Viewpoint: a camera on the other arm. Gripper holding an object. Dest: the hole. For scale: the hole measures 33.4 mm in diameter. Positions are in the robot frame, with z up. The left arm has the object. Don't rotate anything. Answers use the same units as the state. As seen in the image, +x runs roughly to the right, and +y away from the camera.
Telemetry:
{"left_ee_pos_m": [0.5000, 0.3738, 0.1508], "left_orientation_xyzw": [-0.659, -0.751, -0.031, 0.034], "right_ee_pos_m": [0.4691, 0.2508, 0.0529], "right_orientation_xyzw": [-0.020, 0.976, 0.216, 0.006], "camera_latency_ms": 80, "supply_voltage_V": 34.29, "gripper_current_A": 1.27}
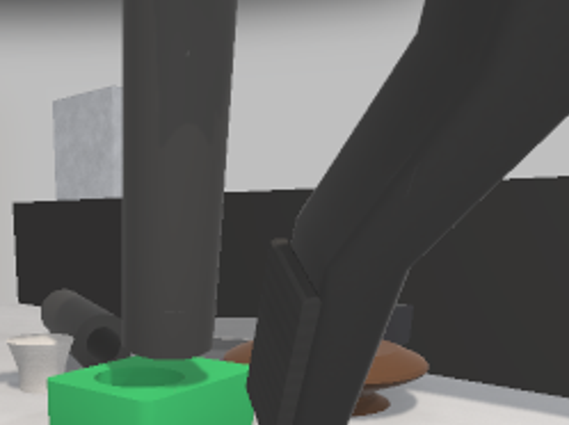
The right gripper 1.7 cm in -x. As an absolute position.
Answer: [0.4521, 0.2508, 0.0529]
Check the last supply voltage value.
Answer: 34.29 V
